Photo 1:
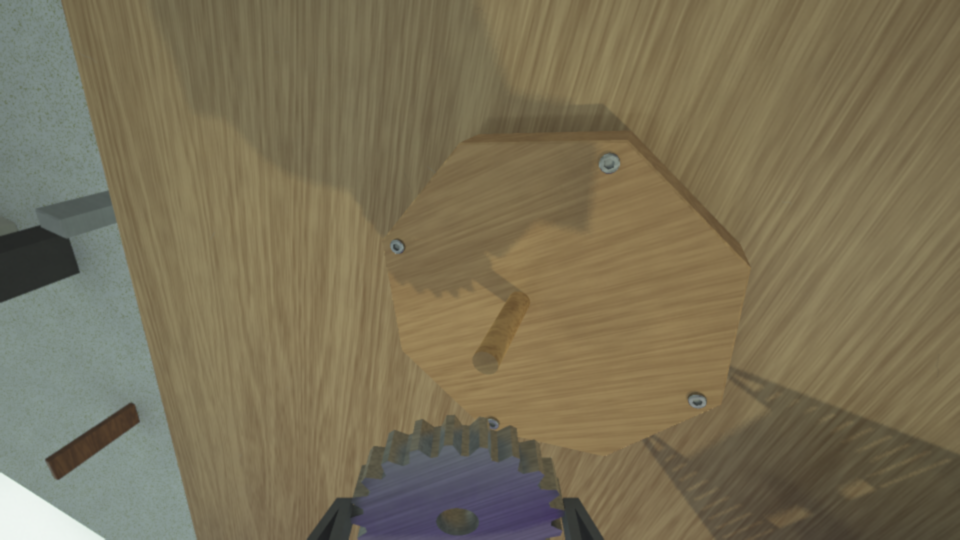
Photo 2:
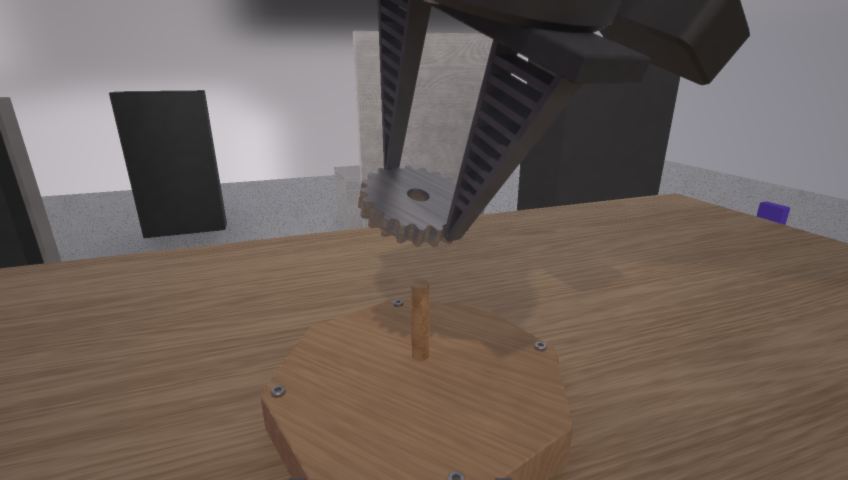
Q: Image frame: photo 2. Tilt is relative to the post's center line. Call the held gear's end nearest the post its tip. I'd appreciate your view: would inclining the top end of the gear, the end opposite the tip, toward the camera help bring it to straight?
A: No
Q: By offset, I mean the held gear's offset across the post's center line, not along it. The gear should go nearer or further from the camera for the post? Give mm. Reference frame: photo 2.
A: Further, 9 mm.
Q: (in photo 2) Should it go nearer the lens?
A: No
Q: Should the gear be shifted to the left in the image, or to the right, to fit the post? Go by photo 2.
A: It should be shifted to the right.
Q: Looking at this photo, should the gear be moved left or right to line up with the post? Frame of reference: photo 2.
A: It should be moved right.
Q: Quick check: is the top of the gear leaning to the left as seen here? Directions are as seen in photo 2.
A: No.
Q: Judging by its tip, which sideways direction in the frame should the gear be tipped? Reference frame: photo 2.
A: Right
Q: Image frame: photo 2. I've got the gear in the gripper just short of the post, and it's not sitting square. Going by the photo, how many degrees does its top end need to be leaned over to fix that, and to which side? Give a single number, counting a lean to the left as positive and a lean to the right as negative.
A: 11°
